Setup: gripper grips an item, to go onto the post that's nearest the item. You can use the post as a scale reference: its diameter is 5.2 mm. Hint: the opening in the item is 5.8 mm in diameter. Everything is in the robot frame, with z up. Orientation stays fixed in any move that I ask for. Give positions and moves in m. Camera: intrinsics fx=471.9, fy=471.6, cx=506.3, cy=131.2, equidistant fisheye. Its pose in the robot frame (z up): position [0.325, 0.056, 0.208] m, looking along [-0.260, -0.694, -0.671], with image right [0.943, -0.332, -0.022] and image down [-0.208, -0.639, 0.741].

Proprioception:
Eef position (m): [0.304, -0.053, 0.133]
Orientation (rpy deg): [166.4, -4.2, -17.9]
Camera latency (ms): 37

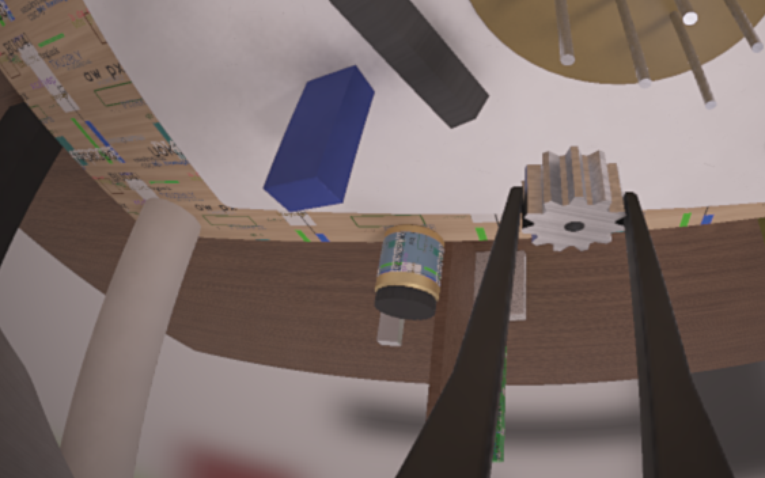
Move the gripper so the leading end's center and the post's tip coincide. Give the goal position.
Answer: [0.307, -0.054, 0.078]
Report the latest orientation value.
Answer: [166.4, -4.2, -17.9]
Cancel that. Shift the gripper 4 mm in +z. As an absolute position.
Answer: [0.304, -0.053, 0.137]
